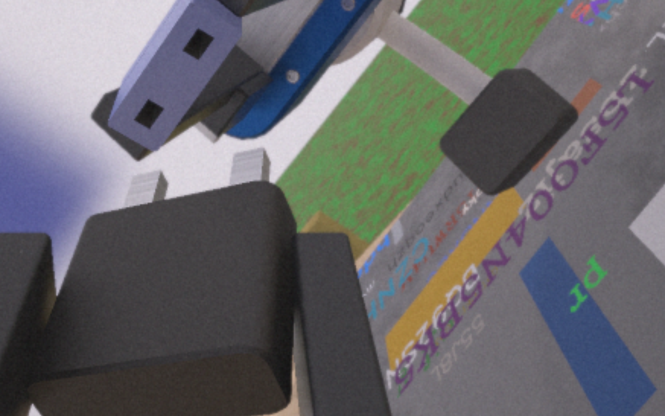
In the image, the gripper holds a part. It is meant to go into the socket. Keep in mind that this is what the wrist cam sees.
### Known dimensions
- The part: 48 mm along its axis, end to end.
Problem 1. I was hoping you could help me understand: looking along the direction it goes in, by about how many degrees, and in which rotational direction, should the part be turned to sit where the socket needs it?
37° counterclockwise
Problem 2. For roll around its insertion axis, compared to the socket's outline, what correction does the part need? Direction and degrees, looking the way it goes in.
Counterclockwise 37°
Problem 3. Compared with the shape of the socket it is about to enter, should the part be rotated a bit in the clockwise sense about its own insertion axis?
No
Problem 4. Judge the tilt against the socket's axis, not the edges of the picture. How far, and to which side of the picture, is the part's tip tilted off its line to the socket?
4° to the right
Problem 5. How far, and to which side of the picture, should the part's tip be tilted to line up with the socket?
4° to the left
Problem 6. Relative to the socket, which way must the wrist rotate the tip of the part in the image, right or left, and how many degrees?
Left, 4 degrees
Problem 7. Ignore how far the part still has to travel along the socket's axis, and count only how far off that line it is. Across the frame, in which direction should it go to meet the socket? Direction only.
left
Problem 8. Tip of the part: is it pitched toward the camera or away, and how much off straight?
Toward, 9°
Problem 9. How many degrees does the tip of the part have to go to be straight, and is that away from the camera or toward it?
9°, away from the camera
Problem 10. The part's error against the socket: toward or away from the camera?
Away
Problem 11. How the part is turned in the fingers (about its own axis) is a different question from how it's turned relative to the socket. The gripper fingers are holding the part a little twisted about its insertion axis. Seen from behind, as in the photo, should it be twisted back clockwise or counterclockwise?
Clockwise
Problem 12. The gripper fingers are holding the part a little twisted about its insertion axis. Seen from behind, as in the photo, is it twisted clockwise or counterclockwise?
Counterclockwise
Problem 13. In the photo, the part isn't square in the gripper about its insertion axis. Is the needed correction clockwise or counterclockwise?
Clockwise
